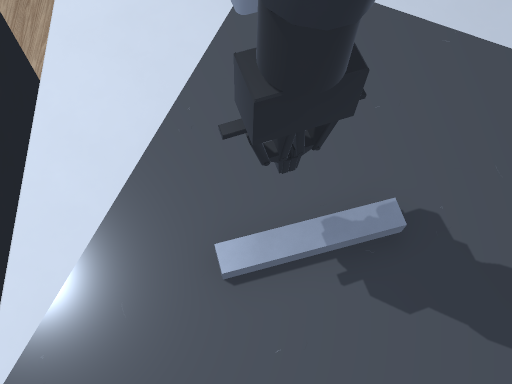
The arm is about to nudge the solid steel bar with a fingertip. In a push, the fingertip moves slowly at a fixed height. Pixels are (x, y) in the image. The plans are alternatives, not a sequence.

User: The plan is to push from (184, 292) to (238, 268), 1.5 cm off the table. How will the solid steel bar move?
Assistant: It slides along with almost no turn.

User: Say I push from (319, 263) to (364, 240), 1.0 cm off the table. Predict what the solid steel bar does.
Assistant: It slides along with almost no turn.

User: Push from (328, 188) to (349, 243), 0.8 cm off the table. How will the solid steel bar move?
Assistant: It slides, and turns clockwise by about 25° (seen from above).

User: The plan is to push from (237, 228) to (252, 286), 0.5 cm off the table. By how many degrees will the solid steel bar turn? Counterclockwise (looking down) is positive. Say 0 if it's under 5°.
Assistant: 27

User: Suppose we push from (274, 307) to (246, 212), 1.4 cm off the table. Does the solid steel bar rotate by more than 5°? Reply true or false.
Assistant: true

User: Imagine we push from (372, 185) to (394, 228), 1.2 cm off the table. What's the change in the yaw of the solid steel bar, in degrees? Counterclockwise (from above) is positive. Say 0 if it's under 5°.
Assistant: -18

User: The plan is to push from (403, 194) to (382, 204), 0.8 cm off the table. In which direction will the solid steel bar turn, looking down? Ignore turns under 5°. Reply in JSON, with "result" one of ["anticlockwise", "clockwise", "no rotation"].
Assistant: {"result": "no rotation"}

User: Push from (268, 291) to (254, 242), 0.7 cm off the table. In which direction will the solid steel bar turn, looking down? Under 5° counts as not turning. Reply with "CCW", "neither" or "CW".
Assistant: CW

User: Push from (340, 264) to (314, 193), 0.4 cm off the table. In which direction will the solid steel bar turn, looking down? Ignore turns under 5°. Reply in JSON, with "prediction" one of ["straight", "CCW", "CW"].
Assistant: {"prediction": "CCW"}
